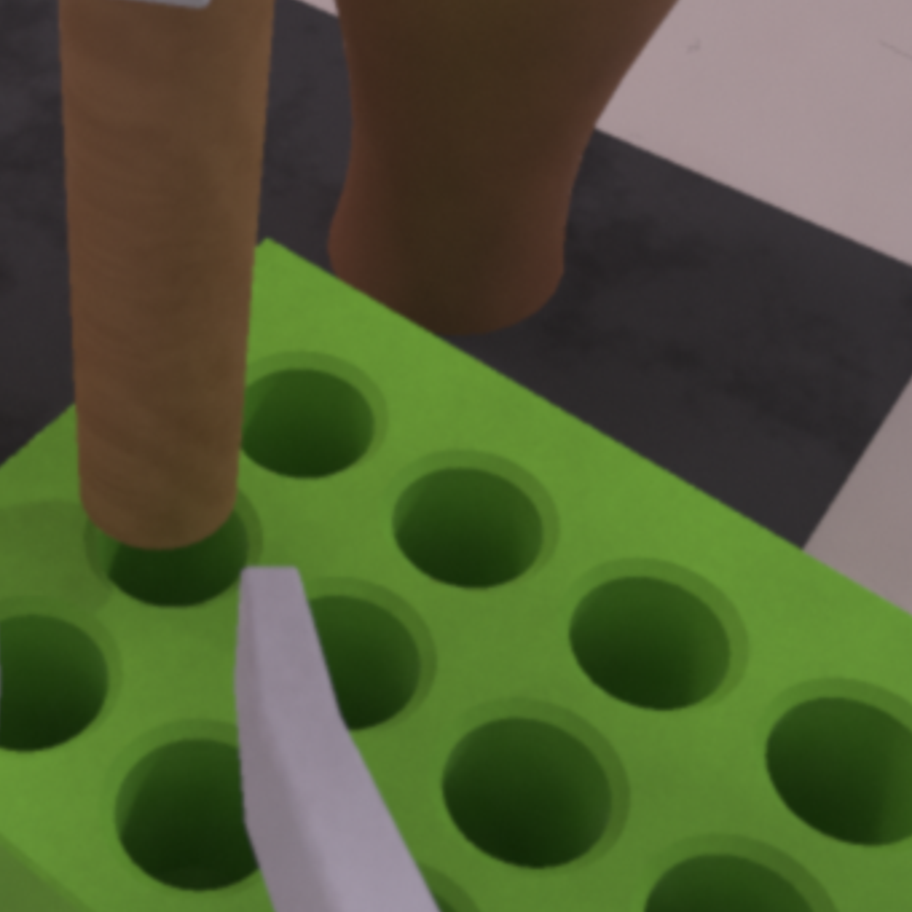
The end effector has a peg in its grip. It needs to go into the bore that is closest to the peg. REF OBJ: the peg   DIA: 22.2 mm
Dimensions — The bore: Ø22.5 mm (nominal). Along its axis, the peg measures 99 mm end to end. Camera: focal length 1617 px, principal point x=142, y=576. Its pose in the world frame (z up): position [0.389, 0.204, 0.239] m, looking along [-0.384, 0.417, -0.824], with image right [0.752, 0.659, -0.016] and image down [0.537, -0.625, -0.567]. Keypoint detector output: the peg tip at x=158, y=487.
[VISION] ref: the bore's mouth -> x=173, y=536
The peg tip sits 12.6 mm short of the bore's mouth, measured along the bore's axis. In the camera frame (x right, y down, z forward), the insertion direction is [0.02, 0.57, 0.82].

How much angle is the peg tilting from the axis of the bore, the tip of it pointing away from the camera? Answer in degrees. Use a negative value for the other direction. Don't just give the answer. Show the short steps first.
Tip at x=158, y=487
50 mm back along its center line: x=162, y=205
If it were straight, that would be at x=154, y=221
The difference has a component of 16.6 px away from the camera
At about 6.03 px/mm, that's 16.6 / 6.03 = 2.8 mm
Its top leans asin(2.8 / 50) = 3° that way, so its tip points toward the camera
Answer: -3
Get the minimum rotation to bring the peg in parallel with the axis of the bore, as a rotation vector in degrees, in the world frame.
[3, 1, 0]
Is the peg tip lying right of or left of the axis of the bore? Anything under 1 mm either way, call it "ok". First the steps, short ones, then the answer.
Tip at x=158, y=487, bore at x=173, y=536
Gap along the axis ≈ 12.6 mm
Pushed straight in, it lands at x=158, y=540
Its miss has a component of 14.6 px left
Scale that way ≈ 6.8 px/mm
Offset = 14.6 / 6.8 = 2.1 mm
Answer: left
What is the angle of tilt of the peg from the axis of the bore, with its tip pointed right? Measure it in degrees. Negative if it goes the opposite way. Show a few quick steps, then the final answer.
Tip at x=158, y=487
50 mm back along its center line: x=162, y=205
If it were straight, that would be at x=154, y=221
The difference has a component of 8.2 px right
At about 8.65 px/mm, that's 8.2 / 8.65 = 0.9 mm
Its top leans asin(0.9 / 50) = 1° that way, so its tip points left
Answer: -1
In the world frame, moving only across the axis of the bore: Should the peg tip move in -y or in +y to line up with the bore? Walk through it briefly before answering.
Move right ≈ 2.2 mm, along [0.75, 0.66, 0.00]
Move away from the camera ≈ 0.5 mm, along [-0.66, 0.75, 0.00]
y: 2.2 × 0.66 + 0.5 × 0.75 = 1.8 mm
Answer: +y
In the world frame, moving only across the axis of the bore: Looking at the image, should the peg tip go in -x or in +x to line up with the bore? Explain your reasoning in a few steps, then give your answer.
Move right ≈ 2.2 mm, along [0.75, 0.66, 0.00]
Move away from the camera ≈ 0.5 mm, along [-0.66, 0.75, 0.00]
x: 2.2 × 0.75 + 0.5 × -0.66 = 1.3 mm
Answer: +x
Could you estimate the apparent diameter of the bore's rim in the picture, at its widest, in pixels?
152 px
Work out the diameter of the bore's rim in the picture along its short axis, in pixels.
123 px
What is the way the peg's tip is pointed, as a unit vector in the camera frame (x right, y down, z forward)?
[0.00, 0.61, 0.79]
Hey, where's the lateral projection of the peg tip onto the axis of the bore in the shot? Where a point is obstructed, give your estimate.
x=173, y=484
